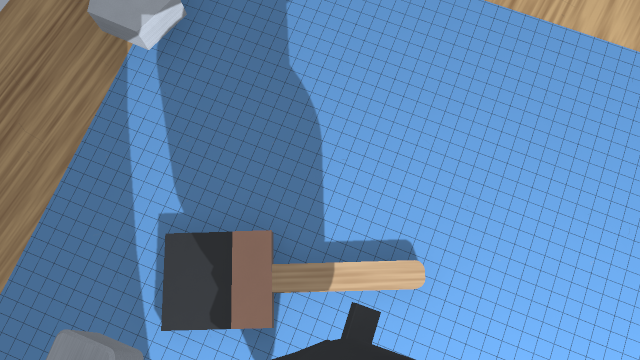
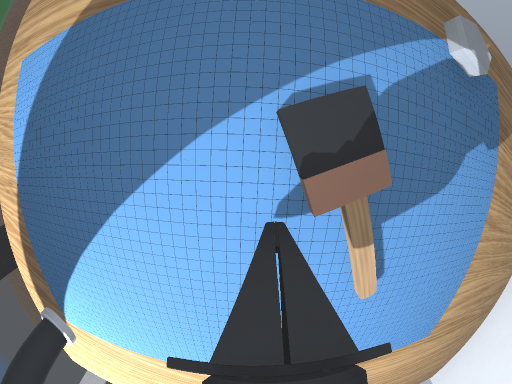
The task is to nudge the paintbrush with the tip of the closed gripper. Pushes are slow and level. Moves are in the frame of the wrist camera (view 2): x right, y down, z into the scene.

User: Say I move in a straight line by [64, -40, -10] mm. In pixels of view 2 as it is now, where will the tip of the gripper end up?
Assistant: [367, 165]

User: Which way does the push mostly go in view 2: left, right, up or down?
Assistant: right

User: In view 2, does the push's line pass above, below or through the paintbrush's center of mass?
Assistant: Above it

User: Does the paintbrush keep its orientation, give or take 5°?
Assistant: No

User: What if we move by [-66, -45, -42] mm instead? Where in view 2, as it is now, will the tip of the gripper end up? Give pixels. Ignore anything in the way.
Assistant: [150, 146]

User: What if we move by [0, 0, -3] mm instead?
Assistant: [274, 225]

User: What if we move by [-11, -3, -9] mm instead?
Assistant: [258, 222]

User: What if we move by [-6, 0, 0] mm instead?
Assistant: [265, 225]
